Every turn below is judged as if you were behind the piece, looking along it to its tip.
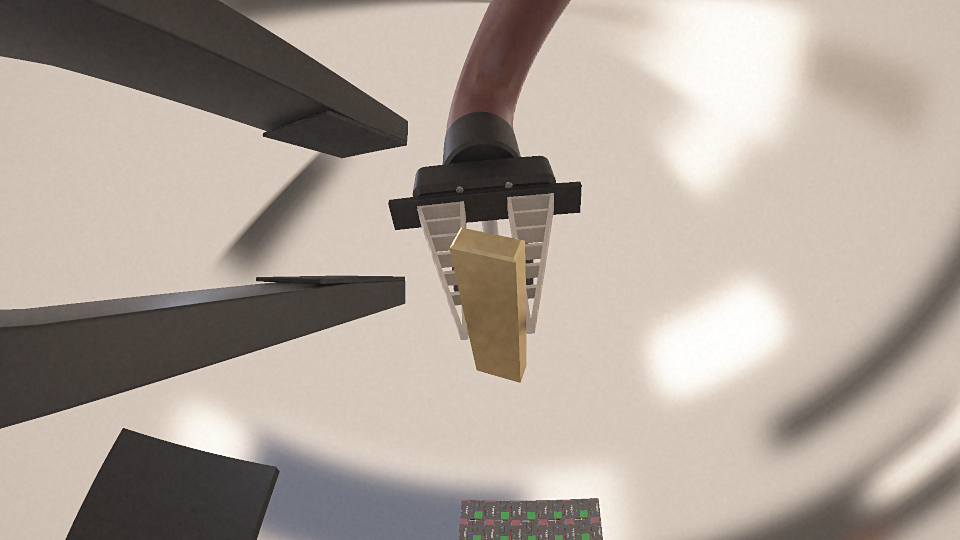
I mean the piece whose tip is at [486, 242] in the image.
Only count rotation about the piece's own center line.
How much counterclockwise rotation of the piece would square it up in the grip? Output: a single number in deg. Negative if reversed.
-24
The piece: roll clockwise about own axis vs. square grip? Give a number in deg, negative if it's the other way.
-24
